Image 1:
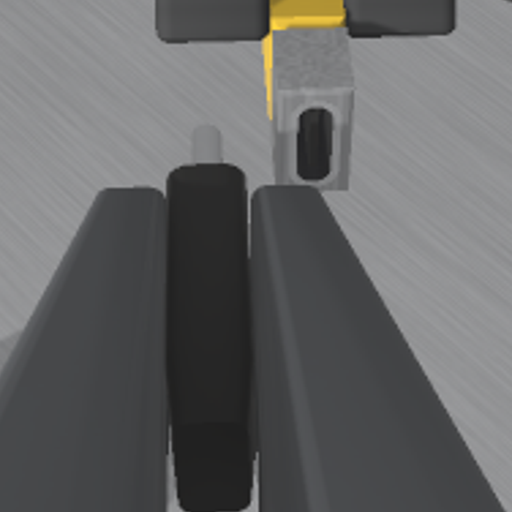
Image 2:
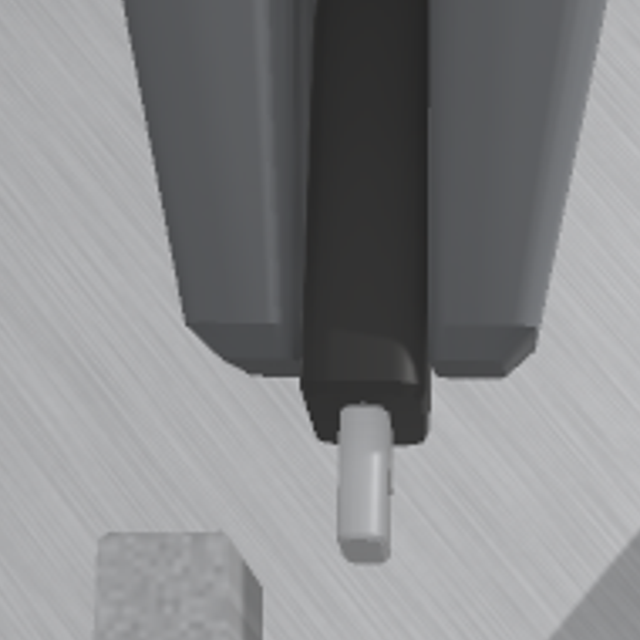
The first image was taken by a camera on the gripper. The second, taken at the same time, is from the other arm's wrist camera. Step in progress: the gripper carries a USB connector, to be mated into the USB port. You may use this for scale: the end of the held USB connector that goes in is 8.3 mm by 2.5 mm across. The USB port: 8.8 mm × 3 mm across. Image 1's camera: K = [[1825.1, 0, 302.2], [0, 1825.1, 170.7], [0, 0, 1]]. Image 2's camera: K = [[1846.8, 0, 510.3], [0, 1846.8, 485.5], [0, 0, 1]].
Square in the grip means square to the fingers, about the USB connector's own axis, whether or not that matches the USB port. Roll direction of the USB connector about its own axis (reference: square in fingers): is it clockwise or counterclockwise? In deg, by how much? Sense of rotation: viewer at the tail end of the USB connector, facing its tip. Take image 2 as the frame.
Counterclockwise, 2°
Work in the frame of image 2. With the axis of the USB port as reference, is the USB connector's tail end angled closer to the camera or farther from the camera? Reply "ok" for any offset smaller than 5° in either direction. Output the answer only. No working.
ok
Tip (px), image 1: (207, 159)
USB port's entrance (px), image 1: (314, 144)
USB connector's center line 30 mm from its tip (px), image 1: (212, 432)
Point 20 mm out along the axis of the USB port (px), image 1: (334, 325)
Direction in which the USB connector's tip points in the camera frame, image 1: [-0.05, -0.66, 0.75]
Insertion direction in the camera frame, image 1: [-0.07, -0.71, 0.71]
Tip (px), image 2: (363, 552)
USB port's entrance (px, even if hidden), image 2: (185, 558)
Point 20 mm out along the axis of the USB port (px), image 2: (197, 197)
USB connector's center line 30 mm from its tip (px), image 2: (378, 16)
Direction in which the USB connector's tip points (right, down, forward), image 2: [-0.01, 0.98, -0.20]
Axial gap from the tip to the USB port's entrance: 0 mm
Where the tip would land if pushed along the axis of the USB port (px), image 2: (363, 559)
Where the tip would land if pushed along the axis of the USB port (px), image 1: (207, 156)
